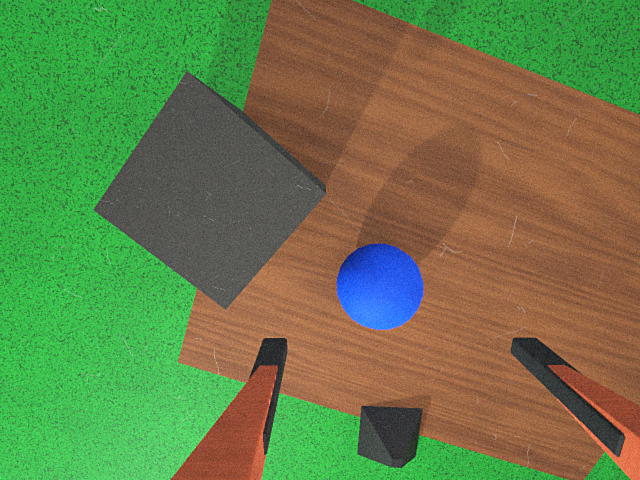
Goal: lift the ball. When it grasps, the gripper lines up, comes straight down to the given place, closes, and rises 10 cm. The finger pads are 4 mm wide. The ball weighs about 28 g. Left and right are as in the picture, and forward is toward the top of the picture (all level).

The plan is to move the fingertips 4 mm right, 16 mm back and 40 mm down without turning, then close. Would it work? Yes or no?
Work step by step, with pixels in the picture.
Open fingertips: (305, 326) and (465, 326)
Their height above the table: 29 mm
Way in: clear.
The fingers overlap it by 7 mm from their tips.
They only catch its edge, so the first finger pushes it aside.
Answer: No

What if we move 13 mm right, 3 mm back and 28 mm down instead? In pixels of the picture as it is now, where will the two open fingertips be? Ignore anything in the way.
(323, 316) and (500, 316)

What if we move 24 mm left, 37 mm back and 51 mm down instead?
(259, 348) and (403, 348)

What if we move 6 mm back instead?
(287, 360) and (507, 360)

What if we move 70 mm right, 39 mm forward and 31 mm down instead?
(448, 230) and (638, 228)

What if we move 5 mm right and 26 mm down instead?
(305, 312) and (485, 311)

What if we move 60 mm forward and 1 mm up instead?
(282, 184) and (541, 181)
